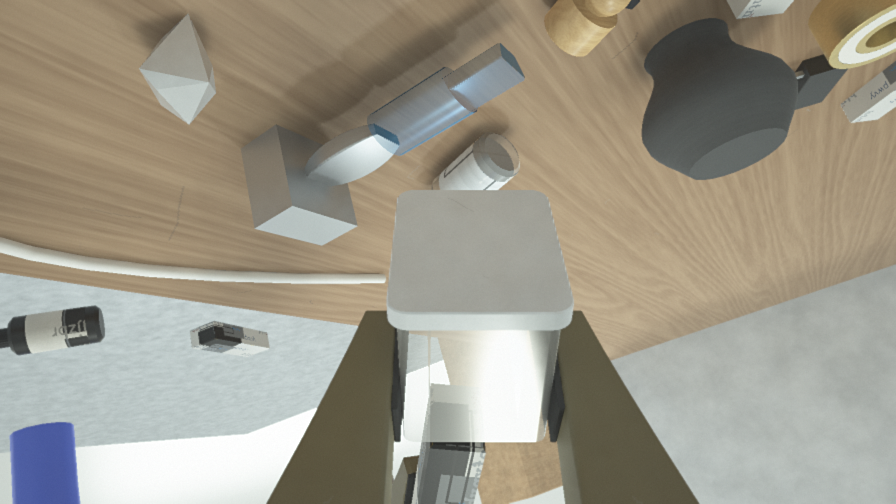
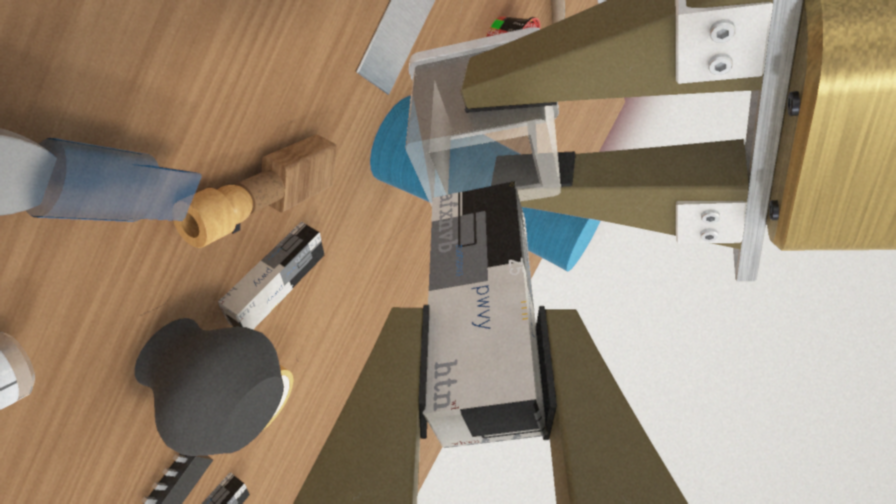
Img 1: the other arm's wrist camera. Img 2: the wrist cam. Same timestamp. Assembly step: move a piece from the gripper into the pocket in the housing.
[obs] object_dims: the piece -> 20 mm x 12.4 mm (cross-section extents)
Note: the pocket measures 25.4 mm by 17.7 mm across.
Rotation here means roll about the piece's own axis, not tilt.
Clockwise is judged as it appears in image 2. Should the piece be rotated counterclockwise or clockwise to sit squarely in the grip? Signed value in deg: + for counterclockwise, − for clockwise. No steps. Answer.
-15.5
